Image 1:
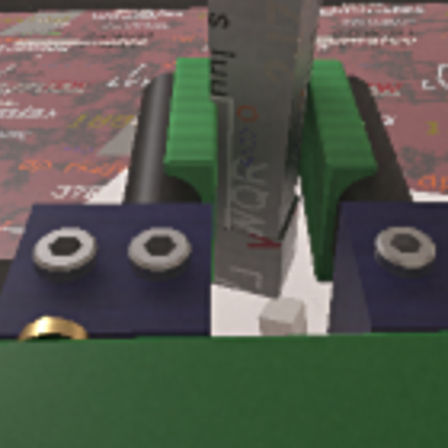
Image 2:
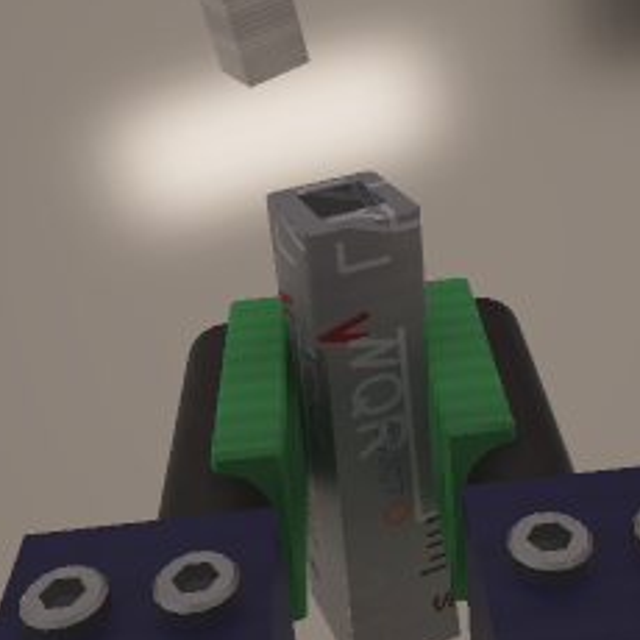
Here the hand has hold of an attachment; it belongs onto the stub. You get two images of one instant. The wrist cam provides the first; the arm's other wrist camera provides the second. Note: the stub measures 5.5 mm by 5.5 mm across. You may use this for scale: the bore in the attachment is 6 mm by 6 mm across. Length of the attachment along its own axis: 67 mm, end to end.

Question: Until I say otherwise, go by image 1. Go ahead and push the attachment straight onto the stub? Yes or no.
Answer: No. Tilt the attachment's rear end 8.2 degrees to the left and 7.8 degrees away from the viewer, pivoting on its leading end. Twist it 7.5 degrees clockwise, as seen from its rear end. Shift the attachment 3.5 mm to the right and 4.5 mm away from the viewer. Then push it straight on.

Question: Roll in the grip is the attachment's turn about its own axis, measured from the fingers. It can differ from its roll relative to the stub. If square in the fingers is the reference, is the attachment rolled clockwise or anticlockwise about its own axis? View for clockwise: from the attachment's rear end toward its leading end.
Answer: clockwise

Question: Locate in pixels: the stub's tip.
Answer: (281, 308)

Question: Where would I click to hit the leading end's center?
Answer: (253, 267)

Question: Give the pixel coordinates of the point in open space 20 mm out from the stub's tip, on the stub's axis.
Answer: (268, 194)

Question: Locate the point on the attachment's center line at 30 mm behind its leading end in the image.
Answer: (263, 85)

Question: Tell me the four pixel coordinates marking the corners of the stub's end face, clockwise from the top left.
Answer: (272, 294), (304, 300), (291, 323), (258, 317)

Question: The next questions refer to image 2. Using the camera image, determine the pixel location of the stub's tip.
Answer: (265, 66)

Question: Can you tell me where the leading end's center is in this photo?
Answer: (340, 199)

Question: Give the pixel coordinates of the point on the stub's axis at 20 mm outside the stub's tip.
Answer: (324, 264)

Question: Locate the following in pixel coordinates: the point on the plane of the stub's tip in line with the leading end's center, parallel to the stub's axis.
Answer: (307, 79)

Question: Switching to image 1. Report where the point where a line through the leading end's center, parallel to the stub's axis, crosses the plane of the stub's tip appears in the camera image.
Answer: (261, 331)

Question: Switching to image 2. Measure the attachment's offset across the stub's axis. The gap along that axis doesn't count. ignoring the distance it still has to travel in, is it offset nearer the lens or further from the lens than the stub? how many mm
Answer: nearer the lens, 4.9 mm
